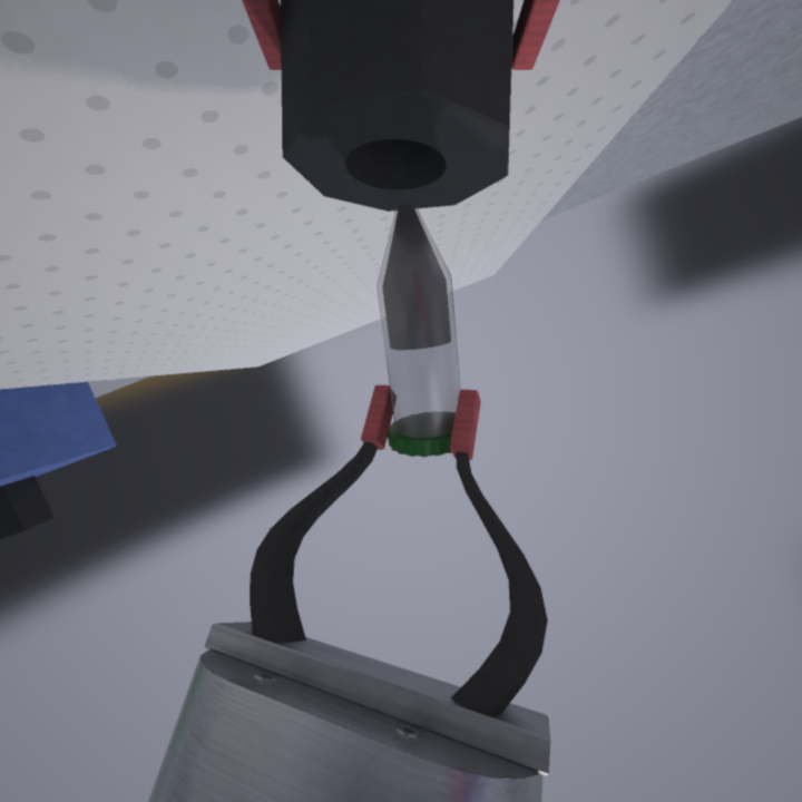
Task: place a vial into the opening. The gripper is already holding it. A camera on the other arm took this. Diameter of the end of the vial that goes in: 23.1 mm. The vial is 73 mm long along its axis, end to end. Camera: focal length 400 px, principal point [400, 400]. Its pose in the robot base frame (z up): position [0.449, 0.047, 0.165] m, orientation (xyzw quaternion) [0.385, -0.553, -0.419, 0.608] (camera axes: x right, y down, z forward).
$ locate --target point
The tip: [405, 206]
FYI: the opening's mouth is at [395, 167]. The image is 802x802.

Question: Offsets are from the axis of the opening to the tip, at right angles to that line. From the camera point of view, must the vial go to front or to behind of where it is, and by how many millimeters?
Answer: To front, 13 mm
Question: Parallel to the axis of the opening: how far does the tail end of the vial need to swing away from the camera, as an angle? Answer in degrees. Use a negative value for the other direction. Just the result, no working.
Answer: -11
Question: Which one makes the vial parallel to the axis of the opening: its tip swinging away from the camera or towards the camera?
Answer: Away
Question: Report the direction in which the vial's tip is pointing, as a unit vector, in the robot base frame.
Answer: [0.19, -0.22, -0.96]
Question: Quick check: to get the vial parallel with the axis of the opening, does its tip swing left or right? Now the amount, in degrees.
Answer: 8° right
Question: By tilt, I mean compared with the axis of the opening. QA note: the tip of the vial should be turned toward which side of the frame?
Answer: Right
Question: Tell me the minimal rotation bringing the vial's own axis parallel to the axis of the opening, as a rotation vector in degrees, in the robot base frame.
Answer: [-8, 10, -4]
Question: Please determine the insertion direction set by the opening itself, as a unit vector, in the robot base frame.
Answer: [0.00, -0.36, -0.93]
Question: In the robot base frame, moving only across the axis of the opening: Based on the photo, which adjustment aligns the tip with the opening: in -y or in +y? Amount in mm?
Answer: 3 mm +y
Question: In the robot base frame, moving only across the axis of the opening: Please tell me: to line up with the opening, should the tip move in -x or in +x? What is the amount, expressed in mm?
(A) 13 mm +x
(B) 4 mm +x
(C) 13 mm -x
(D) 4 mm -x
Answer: A
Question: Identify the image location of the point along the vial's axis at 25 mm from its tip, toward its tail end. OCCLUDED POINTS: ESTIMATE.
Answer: [415, 294]
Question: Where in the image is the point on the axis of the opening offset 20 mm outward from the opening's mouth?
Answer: [395, 247]
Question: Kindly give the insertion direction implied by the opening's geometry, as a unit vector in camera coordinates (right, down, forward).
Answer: [0.01, -1.00, -0.08]
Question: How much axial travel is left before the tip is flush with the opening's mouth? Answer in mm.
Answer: 5 mm
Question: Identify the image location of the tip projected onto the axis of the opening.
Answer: [395, 186]
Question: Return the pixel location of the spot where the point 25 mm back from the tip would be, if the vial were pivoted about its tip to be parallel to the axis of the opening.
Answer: [404, 294]
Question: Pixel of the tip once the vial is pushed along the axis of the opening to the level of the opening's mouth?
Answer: [405, 189]
